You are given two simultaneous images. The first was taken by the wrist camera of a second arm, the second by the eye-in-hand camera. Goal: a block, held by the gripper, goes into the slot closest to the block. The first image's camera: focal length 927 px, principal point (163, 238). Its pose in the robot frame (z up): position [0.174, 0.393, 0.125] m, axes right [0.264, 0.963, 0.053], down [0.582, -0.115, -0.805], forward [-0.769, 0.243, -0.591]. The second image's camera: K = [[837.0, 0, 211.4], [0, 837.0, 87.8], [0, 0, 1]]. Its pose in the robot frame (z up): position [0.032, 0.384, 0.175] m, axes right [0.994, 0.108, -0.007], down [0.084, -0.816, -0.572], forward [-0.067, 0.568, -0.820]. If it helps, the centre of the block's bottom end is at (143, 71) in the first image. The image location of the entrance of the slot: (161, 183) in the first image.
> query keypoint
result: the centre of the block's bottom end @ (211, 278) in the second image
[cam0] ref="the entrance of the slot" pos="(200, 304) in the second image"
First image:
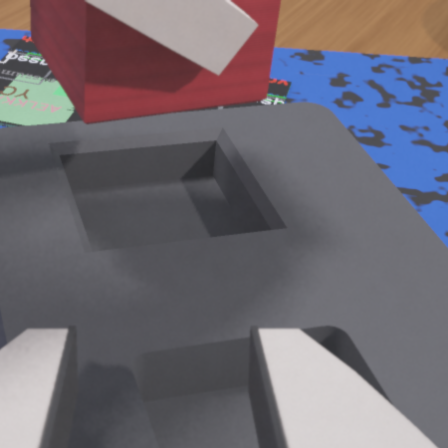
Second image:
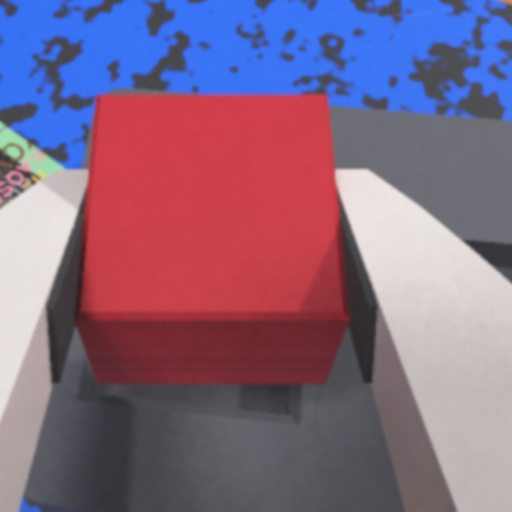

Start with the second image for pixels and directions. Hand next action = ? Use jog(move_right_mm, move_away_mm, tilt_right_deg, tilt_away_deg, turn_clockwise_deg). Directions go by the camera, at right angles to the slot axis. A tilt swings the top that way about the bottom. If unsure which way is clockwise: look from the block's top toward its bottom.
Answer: jog(-2.1, 5.9, 0, -1, 6)
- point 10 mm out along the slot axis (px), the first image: (163, 140)
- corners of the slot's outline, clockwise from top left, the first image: (59, 147), (217, 132), (274, 223), (93, 244)
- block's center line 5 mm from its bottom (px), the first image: (145, 46)
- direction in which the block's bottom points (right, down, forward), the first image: [-0.07, 0.80, 0.59]
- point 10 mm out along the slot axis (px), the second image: (199, 283)
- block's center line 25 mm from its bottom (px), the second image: (211, 204)
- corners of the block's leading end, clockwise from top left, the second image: (118, 190), (305, 190), (319, 380), (104, 380)
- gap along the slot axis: 27 mm
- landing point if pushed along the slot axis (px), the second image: (212, 334)
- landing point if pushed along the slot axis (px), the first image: (138, 194)
